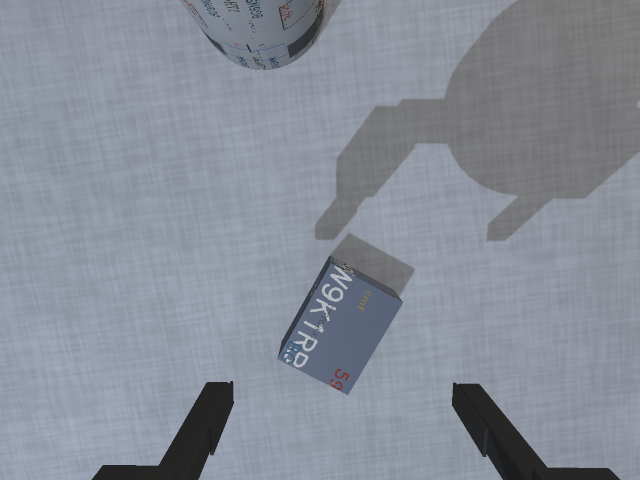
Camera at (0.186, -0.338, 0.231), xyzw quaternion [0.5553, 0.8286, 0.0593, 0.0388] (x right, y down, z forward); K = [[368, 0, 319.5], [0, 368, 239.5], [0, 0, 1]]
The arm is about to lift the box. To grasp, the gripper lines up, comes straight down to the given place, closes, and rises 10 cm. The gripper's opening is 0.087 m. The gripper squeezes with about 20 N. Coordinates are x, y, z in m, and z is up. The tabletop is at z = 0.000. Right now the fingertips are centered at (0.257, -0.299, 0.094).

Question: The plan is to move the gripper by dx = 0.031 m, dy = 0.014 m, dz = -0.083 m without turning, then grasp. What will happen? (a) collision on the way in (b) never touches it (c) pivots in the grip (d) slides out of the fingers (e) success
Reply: d

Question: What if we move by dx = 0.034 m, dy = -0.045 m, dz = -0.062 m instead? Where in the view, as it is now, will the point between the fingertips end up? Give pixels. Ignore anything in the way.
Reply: (239, 356)

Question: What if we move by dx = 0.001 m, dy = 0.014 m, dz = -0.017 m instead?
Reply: (368, 385)
